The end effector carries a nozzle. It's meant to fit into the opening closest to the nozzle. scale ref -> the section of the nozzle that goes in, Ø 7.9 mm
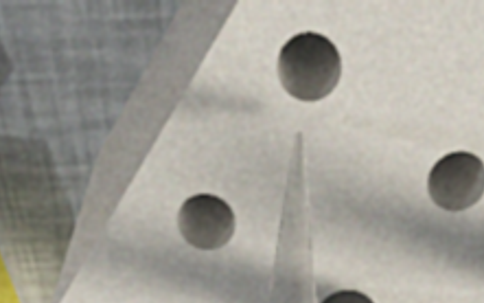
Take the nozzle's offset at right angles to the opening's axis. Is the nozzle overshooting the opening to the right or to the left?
left
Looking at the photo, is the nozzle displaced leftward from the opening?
Yes
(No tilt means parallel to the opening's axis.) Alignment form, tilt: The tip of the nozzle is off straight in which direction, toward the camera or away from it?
The tip is off straight by 10° toward the camera.
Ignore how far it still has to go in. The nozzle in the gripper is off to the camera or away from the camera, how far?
Away from the camera, 7.7 mm.
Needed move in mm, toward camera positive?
7.7 mm
